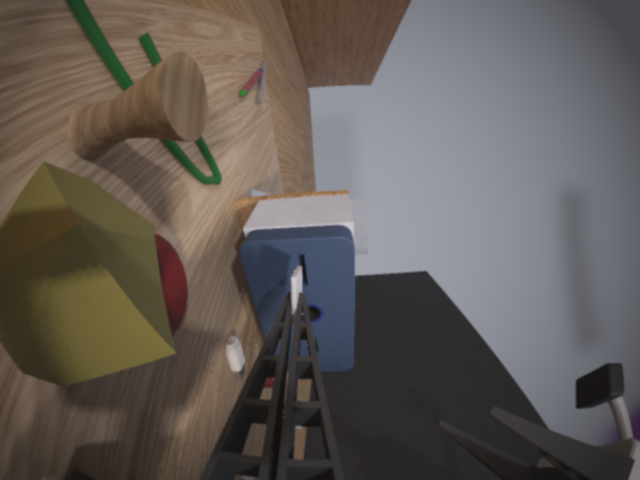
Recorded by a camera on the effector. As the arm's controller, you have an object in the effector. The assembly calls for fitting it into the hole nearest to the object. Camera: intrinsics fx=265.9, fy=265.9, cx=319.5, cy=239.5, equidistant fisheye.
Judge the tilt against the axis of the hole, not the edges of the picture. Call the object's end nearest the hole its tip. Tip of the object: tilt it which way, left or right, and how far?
3.1° to the left
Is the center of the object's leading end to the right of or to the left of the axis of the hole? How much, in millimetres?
Left, 0.7 mm
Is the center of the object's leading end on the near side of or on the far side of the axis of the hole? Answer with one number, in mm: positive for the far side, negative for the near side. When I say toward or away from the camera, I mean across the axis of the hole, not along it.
-4.4
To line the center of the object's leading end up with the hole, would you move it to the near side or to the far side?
Far side
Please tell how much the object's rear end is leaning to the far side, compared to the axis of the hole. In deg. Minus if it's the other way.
-26.7
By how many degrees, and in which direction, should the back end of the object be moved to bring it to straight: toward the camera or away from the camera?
26.7°, away from the camera
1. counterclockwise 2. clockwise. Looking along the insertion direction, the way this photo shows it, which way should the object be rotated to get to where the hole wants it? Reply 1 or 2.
1
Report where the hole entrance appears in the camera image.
[303, 271]
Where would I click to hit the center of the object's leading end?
[300, 286]
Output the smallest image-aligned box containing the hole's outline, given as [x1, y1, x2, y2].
[297, 254, 308, 286]
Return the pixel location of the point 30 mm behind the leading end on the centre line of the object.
[294, 301]
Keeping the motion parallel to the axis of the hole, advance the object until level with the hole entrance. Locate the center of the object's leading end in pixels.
[302, 265]
